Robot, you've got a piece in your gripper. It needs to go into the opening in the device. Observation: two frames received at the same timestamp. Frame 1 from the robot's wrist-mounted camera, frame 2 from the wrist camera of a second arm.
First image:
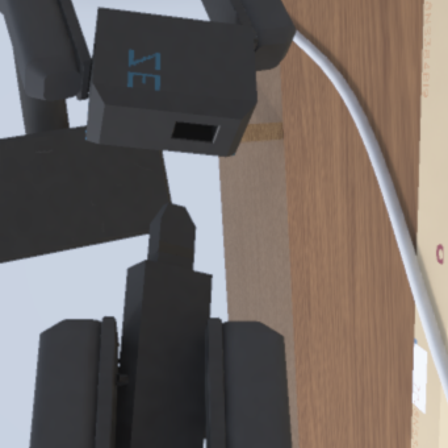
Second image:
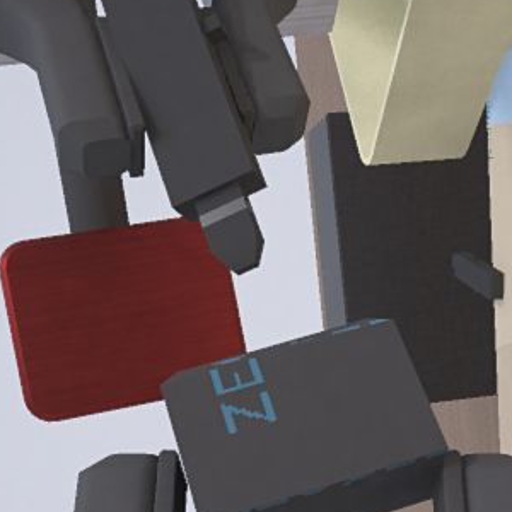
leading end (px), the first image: (174, 206)
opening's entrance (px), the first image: (194, 132)
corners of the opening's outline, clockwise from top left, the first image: (176, 122), (218, 126), (212, 142), (171, 138)
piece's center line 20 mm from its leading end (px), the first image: (164, 354)
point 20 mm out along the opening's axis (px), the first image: (196, 256)
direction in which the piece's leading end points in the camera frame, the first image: [0.08, -0.95, 0.30]
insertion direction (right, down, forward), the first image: [0.02, -0.88, 0.47]
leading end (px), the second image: (246, 269)
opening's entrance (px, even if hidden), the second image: (310, 359)
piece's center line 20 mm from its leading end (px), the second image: (190, 115)
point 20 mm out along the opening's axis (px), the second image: (254, 209)
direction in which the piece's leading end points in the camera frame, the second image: [0.33, 0.90, -0.28]
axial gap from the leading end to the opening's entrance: 12.8 mm
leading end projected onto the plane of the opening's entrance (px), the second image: (282, 369)
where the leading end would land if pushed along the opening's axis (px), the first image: (174, 128)
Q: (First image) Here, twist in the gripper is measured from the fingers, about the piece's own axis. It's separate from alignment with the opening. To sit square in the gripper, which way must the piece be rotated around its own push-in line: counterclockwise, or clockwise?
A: It must be rotated counterclockwise, by 28.6 degrees.
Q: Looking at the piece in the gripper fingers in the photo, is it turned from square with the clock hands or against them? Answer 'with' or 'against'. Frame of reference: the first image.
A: with
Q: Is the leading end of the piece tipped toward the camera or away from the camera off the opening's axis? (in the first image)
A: toward
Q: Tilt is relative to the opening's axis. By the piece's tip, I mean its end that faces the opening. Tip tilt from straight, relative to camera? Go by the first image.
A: 10.6° toward the camera.
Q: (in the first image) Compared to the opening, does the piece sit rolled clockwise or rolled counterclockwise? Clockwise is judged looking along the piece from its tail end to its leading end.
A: clockwise
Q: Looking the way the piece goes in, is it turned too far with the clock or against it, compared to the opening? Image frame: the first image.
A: With it
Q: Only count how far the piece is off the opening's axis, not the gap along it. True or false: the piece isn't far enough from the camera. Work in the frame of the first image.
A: True
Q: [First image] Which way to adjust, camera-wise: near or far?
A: Far.
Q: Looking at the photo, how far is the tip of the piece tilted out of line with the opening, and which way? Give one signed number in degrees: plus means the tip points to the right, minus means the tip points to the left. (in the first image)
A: 3.8°
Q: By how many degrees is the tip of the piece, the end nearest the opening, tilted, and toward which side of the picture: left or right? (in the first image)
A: 3.8° to the right
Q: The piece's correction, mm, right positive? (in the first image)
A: 2.9 mm
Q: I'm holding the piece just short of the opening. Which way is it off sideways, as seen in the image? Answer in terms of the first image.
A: Left.
